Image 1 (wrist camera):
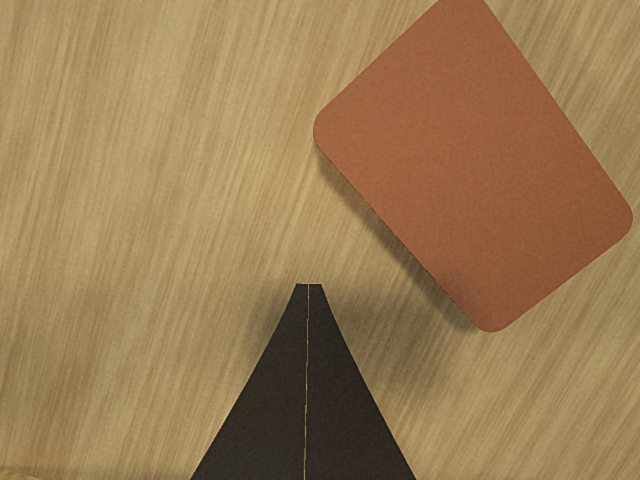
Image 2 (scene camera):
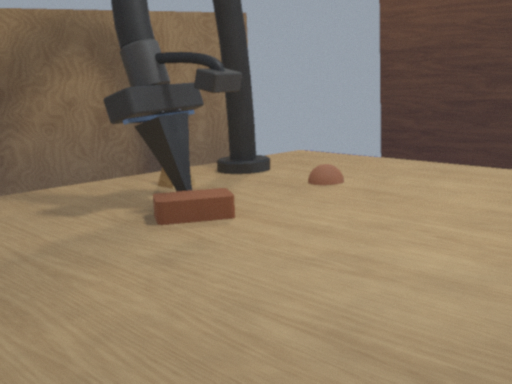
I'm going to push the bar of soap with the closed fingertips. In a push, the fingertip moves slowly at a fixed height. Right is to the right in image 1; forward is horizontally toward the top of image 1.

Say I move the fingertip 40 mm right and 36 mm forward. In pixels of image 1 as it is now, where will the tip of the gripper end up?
(424, 197)

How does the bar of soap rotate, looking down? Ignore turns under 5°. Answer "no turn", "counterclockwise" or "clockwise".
no turn
